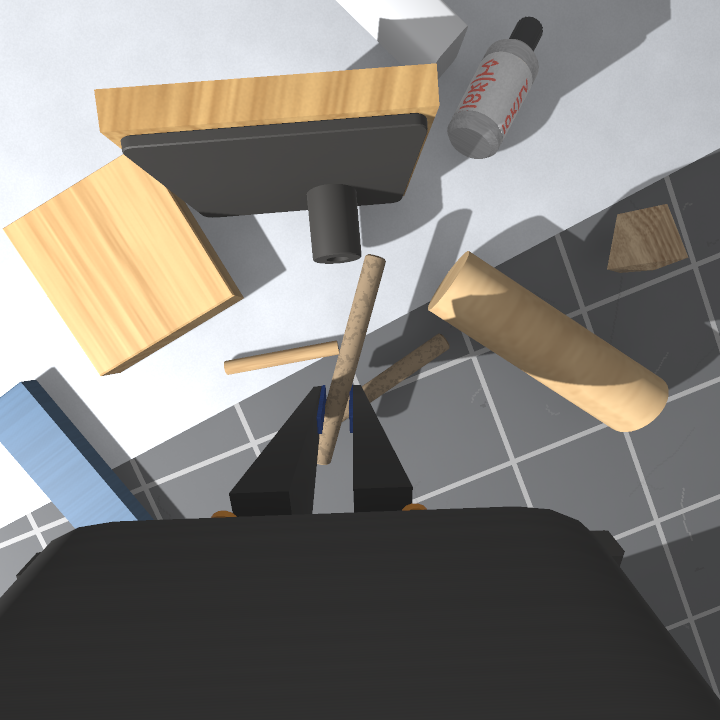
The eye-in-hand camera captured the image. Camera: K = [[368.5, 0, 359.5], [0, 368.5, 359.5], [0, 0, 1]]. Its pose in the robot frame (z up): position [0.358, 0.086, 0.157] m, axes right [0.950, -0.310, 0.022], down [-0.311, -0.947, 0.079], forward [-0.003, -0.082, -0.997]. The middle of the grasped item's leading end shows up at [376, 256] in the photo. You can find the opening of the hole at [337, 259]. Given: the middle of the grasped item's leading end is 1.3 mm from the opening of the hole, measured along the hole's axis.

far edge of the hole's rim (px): [338, 261]
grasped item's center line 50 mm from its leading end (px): [340, 389]
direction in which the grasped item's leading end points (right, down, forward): [0.26, -0.96, -0.11]
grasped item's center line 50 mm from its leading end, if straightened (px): [387, 394]
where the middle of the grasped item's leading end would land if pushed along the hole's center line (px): [375, 253]
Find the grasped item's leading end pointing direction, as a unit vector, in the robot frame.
[0.55, 0.83, 0.04]
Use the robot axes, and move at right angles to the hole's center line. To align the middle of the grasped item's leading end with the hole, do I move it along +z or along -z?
-z
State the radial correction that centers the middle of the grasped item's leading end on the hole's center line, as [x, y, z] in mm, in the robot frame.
[-13.6, 3.2, -4.7]
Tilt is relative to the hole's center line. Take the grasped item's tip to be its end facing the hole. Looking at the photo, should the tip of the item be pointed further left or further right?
It should be pointed further left.
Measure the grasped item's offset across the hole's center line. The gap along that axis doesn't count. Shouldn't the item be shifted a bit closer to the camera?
No
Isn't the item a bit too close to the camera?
Yes
